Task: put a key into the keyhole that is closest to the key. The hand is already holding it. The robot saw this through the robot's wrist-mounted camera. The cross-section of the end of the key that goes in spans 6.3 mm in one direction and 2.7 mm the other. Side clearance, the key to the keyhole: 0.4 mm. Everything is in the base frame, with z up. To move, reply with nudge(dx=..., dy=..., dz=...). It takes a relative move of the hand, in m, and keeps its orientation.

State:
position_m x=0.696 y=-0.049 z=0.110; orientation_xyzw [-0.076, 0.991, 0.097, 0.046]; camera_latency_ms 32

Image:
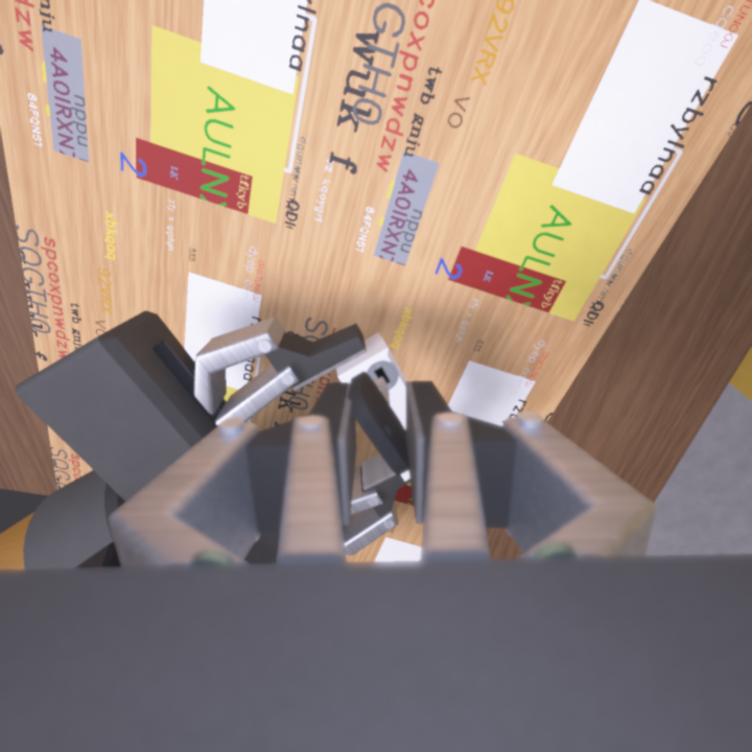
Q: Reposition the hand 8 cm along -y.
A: nudge(dx=0.000, dy=-0.080, dz=0.000)
